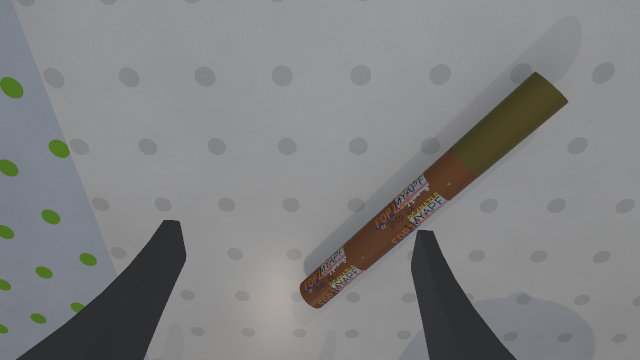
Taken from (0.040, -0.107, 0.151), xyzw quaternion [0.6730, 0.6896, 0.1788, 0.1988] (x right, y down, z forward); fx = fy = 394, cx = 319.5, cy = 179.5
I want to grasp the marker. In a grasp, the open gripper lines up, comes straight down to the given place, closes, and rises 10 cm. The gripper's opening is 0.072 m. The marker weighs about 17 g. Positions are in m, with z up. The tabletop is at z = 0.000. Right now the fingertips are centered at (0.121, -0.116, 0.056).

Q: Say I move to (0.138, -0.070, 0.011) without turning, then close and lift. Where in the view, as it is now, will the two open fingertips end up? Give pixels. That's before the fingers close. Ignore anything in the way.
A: (328, 207) and (497, 213)

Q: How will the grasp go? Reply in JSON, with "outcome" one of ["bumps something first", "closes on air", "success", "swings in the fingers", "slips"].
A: {"outcome": "slips"}

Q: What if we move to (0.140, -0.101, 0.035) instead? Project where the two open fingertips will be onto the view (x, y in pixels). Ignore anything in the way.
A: (246, 244) and (435, 251)

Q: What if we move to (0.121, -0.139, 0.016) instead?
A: (157, 173) and (336, 180)

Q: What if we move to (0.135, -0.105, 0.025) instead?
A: (241, 219) and (423, 226)
